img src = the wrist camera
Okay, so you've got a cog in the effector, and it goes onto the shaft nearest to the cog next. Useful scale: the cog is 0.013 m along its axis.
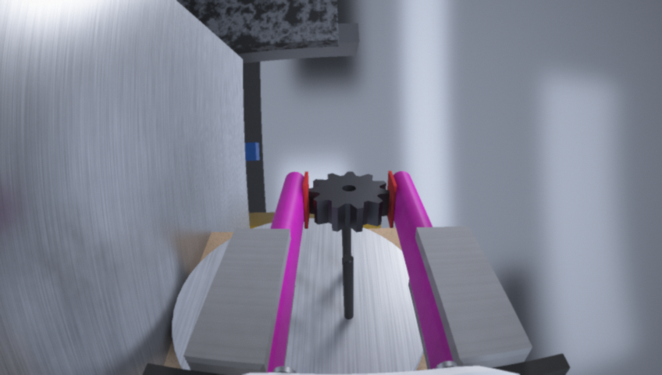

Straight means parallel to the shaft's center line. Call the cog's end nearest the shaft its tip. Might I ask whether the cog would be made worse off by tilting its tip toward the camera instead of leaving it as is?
Yes
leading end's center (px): (348, 210)
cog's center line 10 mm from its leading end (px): (348, 193)
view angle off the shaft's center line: 44 degrees
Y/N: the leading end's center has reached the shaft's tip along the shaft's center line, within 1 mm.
no
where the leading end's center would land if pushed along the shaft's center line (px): (349, 258)
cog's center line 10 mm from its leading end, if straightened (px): (348, 195)
